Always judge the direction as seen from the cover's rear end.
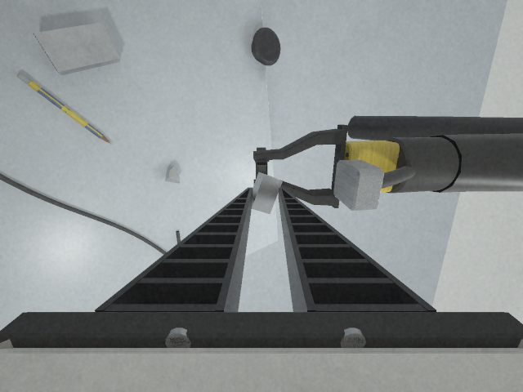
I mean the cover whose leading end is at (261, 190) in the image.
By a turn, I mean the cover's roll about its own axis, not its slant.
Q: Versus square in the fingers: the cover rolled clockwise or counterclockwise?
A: clockwise
